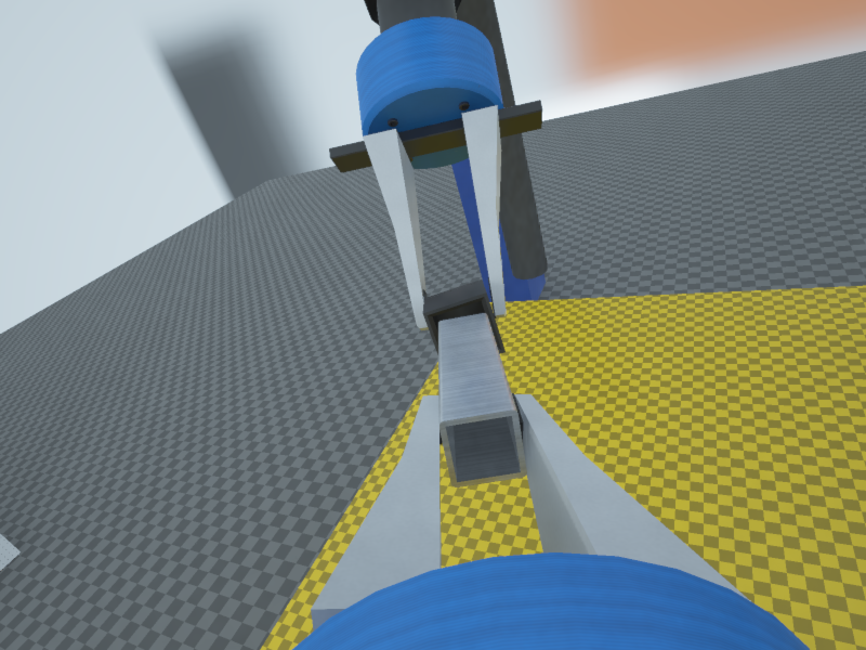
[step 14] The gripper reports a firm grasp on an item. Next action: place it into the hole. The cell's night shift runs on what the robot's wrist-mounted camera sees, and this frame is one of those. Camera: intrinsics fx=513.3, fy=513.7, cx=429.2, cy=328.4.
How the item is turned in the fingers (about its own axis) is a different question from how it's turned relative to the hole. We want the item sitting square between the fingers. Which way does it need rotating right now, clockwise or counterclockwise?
It needs rotating clockwise, by 10°.
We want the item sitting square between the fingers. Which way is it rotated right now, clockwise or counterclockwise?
Right now it's rotated counterclockwise, by 10°.
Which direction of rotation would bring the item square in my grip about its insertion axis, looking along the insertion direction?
Clockwise
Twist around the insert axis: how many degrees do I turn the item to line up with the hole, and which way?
8°, counterclockwise
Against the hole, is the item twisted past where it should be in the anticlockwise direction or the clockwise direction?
clockwise
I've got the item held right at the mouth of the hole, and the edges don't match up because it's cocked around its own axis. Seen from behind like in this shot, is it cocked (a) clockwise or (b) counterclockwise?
a
